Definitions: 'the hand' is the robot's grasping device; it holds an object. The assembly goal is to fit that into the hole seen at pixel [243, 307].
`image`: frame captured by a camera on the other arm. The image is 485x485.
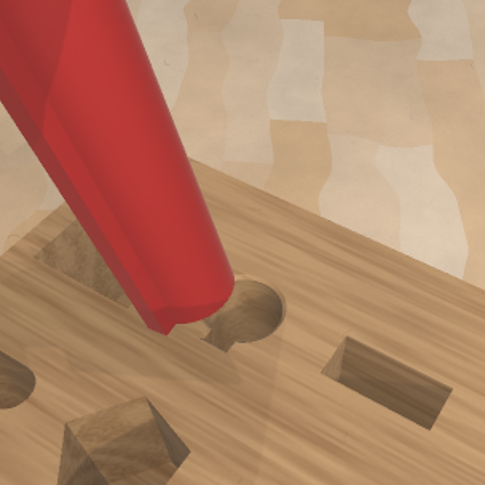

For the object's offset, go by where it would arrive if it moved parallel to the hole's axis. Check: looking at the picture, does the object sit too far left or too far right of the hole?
Too far left
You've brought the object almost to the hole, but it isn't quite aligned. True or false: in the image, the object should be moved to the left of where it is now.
False
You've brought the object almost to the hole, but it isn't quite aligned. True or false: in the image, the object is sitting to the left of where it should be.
True
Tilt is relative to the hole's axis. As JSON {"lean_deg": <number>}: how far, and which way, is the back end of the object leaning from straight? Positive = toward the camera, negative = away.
{"lean_deg": -3}
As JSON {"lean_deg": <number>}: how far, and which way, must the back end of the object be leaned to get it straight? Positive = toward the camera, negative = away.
{"lean_deg": 3}
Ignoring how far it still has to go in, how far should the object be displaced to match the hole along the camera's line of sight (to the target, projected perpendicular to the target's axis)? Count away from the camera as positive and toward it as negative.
+14.9 mm
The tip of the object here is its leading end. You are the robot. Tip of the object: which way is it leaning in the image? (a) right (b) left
a
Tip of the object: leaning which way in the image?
Right
